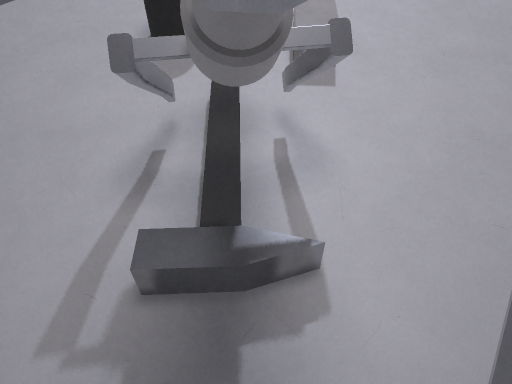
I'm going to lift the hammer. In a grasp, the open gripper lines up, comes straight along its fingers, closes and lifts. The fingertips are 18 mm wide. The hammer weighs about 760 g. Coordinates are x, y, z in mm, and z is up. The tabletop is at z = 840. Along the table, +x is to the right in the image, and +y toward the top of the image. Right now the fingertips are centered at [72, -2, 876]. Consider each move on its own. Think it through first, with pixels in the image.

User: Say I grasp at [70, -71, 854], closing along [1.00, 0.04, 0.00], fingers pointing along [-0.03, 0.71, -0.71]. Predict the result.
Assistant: Open fingertips: [164, 157] and [283, 153]
Their height above the table: 14 mm
Way in: clear.
The fingers overlap it by 22 mm from their tips.
Width at the pads: 27 mm
Once gripped, the pads press on it head-on.
Weight: about 760 g
Center of mass: [215, 243]
That's more twist than the pads can resist.
Answer: It swings in the fingers, since they grip too far from its center of mass.

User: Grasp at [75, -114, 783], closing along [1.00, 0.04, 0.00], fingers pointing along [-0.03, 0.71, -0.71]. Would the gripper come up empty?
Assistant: Open fingertips: [176, 248] and [287, 244]
Their height above the table: -57 mm
Way in: a finger hits the hammer at [140, 269].
Answer: Yes
